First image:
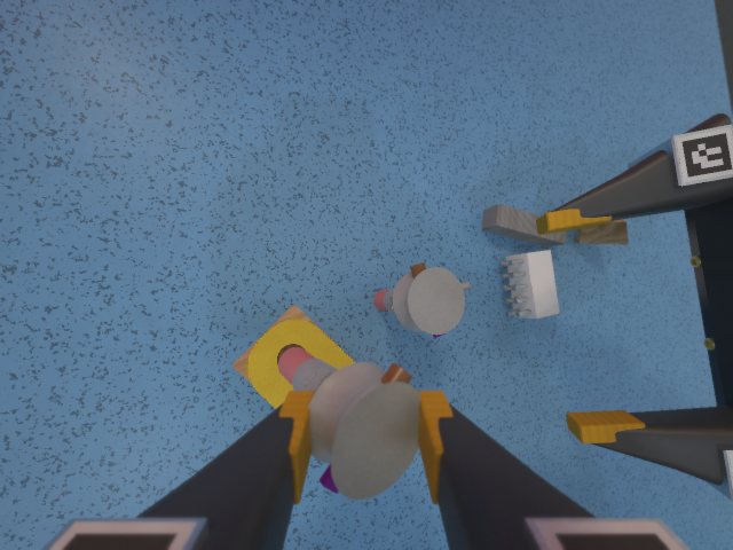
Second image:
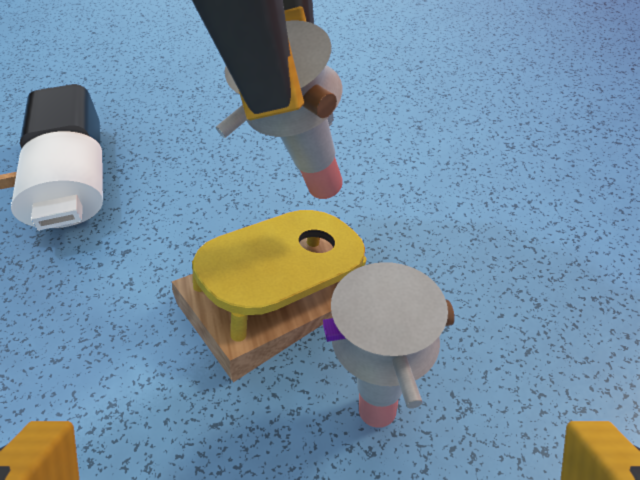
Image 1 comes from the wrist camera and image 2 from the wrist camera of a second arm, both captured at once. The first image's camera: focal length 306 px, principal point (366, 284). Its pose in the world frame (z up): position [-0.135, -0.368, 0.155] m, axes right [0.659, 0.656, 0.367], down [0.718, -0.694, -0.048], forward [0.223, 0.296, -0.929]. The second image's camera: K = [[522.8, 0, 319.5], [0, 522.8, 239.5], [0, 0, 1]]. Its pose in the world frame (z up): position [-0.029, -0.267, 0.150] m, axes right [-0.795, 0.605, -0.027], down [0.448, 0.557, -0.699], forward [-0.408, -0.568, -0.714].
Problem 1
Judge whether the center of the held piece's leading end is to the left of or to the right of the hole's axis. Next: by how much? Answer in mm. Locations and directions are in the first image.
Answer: 0.1 mm right
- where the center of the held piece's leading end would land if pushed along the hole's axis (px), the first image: (292, 359)
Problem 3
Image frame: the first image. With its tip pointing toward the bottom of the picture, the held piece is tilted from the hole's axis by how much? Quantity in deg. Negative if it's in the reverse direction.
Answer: -17
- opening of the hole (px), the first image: (292, 359)
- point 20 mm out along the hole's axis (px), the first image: (292, 361)
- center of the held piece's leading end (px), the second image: (325, 185)
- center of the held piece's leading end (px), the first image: (293, 362)
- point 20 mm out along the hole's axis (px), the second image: (324, 193)
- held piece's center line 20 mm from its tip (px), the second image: (310, 144)
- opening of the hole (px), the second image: (316, 240)
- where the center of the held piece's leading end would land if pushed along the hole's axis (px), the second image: (316, 241)
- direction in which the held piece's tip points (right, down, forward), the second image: [0.23, 0.50, 0.83]
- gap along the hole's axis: 23.4 mm
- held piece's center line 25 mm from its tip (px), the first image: (326, 390)
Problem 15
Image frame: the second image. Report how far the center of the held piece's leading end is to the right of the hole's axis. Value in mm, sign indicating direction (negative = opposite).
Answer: 0.0
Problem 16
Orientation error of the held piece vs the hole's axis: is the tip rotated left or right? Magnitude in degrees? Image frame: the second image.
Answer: 18° right
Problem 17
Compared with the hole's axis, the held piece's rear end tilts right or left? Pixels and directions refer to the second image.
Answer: left
